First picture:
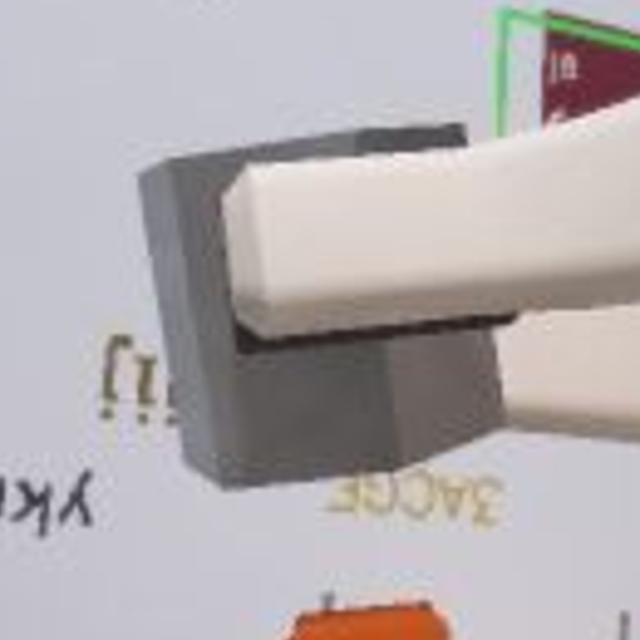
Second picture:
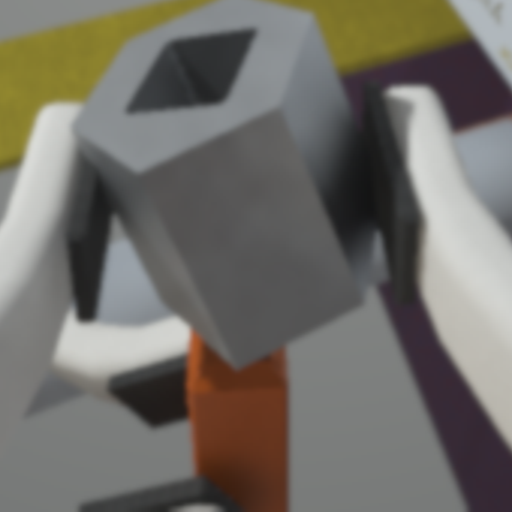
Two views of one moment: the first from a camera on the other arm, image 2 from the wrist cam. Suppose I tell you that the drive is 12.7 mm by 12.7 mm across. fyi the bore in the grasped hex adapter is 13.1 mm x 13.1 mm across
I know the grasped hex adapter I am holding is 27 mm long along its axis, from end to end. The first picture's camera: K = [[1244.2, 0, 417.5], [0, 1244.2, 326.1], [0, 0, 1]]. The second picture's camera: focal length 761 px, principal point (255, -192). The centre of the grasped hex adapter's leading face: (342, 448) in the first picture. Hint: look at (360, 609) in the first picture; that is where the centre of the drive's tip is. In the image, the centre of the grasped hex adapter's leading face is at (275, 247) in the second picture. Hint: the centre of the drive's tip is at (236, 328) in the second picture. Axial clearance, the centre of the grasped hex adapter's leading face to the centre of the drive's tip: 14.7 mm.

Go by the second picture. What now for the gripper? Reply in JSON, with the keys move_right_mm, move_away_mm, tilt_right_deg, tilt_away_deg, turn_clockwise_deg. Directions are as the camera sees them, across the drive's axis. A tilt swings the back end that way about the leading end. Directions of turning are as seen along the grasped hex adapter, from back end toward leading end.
{"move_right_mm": -5.2, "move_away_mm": 0.2, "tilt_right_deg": 19, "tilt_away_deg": -6, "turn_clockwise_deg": -19}
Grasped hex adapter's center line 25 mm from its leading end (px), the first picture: (301, 174)
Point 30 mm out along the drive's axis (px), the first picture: (330, 270)
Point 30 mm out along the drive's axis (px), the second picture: (229, 152)
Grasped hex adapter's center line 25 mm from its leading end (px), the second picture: (200, 85)
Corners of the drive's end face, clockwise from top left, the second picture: (197, 292), (273, 288), (279, 367), (195, 372)
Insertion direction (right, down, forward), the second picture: [0.02, 0.93, 0.36]
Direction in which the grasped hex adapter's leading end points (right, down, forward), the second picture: [0.35, 0.90, 0.26]
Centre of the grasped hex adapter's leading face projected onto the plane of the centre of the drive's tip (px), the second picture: (276, 328)
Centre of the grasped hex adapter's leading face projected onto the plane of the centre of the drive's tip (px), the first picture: (357, 612)

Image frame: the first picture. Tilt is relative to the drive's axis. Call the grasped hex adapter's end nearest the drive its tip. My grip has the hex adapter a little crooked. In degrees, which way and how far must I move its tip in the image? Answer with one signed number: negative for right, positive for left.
4°

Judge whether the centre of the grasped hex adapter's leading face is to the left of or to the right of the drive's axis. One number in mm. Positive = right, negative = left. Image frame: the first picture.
-0.3

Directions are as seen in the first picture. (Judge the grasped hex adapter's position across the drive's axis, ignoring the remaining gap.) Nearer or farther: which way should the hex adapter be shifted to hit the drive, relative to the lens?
Nearer

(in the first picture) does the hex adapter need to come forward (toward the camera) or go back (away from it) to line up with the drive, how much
forward, 5.2 mm
